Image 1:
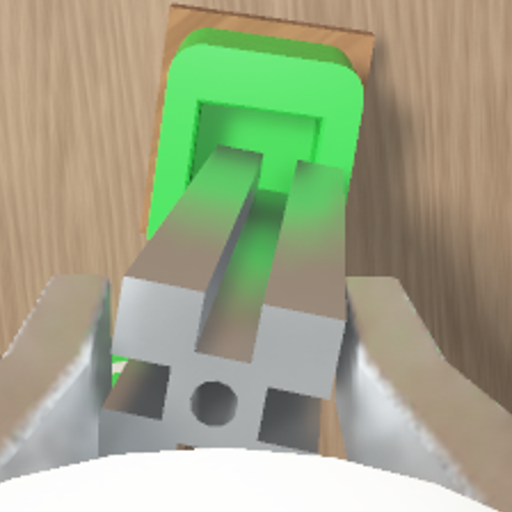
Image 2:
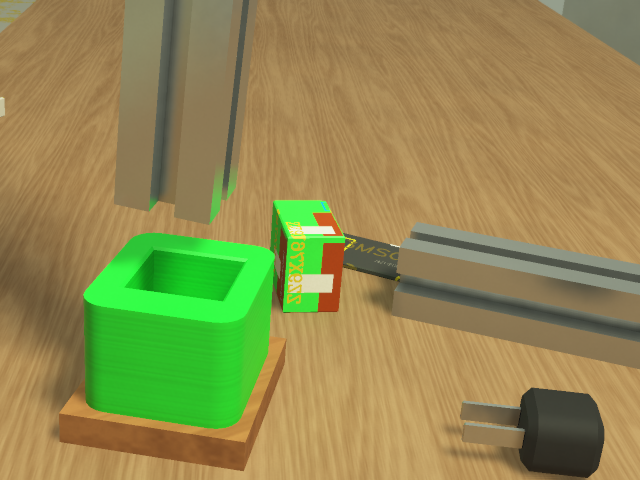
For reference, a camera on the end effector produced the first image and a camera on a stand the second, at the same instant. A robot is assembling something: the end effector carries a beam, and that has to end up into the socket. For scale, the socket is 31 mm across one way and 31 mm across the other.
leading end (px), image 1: [269, 217]
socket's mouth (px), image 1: [252, 170]
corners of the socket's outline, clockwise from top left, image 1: [200, 102], [322, 120], [302, 237], [183, 219]
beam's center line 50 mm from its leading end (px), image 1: [253, 270]
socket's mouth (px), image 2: [186, 272]
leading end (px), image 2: [177, 195]
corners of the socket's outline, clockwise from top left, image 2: [154, 247], [245, 259], [222, 299], [123, 286]
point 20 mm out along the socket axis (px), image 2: [188, 213]
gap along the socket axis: 23.6 mm
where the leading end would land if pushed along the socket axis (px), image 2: [175, 263]
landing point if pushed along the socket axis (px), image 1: [268, 192]
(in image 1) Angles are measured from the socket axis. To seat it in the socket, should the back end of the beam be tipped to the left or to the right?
right
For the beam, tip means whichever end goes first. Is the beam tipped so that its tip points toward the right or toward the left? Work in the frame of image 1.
Its tip points toward the right.
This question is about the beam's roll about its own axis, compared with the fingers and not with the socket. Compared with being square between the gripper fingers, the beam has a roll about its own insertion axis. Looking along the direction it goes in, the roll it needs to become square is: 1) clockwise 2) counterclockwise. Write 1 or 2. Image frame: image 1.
2
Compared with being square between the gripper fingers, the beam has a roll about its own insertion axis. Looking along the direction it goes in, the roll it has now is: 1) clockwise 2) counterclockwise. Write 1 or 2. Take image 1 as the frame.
1
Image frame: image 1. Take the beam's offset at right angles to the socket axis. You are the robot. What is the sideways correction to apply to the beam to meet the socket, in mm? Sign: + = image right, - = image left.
-4.3 mm
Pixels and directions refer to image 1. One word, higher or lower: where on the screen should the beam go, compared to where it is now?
higher
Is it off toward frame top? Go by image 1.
No
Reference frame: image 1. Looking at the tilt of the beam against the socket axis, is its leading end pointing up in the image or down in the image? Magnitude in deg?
down, 4 degrees
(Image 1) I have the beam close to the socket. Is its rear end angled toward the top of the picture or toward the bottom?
Top
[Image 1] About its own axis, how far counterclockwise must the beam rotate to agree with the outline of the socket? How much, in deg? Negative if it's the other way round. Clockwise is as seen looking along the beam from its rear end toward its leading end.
2
